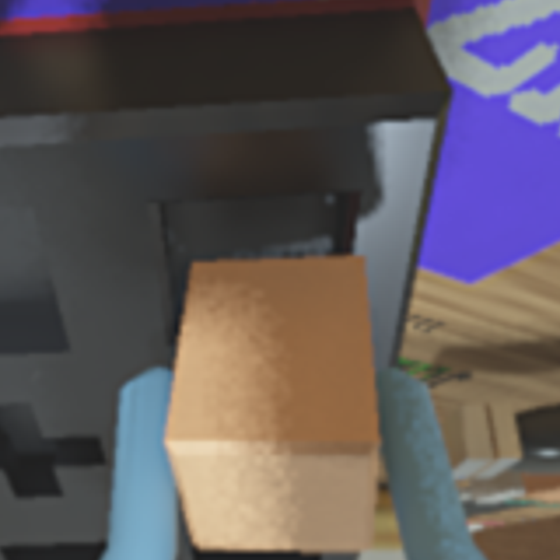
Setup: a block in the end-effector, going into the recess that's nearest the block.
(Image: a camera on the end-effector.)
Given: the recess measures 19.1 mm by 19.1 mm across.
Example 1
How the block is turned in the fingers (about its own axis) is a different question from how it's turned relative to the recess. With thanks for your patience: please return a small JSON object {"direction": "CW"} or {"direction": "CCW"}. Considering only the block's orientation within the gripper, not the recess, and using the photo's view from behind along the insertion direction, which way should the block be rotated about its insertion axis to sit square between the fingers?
{"direction": "CW"}
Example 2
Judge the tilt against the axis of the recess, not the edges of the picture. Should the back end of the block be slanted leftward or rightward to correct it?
It should be slanted rightward.
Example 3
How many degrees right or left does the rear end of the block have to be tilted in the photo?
6.2° right.
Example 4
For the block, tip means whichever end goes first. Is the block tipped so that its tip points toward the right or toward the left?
Its tip points toward the right.
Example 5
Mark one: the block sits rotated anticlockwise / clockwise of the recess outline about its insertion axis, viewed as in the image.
anticlockwise
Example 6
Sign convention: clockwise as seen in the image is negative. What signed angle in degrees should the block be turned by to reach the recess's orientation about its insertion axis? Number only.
-4.4
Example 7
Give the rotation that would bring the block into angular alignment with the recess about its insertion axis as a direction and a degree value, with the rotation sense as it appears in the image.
clockwise 4.4 deg
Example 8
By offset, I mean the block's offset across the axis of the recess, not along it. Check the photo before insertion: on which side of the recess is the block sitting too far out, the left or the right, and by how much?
The right, 2.4 mm
